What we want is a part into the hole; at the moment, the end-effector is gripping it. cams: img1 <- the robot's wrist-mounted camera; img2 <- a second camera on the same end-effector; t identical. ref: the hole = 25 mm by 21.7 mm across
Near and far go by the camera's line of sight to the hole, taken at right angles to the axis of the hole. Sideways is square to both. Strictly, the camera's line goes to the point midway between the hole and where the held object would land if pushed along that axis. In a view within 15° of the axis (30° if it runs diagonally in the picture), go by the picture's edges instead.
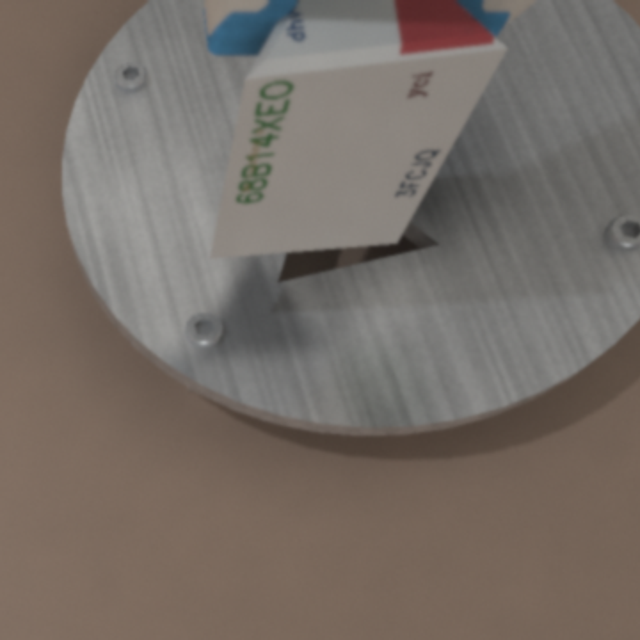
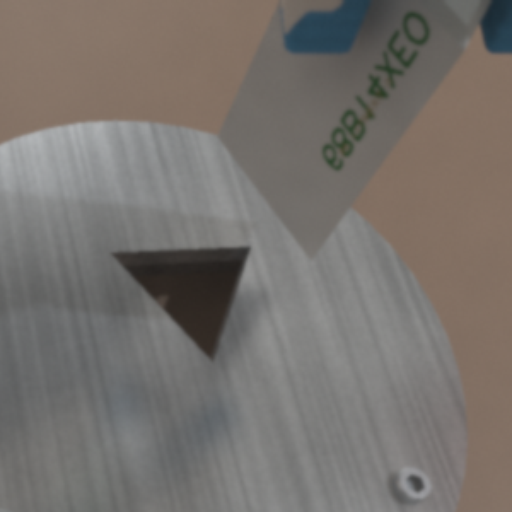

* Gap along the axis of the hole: 16.6 mm
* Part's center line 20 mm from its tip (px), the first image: [327, 115]
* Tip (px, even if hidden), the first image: [294, 211]
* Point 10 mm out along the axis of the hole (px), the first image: [360, 188]
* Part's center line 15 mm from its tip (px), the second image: [345, 110]
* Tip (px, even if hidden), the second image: [296, 188]
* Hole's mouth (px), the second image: [191, 285]
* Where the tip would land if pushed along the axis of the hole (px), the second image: [254, 256]
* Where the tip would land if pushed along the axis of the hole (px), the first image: [274, 271]

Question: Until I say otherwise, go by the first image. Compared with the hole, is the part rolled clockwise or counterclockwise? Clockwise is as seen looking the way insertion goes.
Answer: Clockwise

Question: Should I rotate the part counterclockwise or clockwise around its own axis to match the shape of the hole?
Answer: Counterclockwise
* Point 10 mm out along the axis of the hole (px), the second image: [212, 246]

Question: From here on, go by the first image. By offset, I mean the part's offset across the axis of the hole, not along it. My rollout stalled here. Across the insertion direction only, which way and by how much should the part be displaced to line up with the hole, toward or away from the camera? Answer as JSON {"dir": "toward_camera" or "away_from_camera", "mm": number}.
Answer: {"dir": "away_from_camera", "mm": 11.2}

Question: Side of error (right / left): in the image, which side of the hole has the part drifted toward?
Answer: Left

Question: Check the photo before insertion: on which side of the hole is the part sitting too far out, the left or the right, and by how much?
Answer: The left, 7.4 mm
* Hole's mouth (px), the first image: [344, 225]

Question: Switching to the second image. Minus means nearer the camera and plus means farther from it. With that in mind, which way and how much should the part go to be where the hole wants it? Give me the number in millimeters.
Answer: -11.7 mm

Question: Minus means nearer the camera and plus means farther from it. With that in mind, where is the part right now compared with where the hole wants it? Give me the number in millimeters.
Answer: +11.7 mm
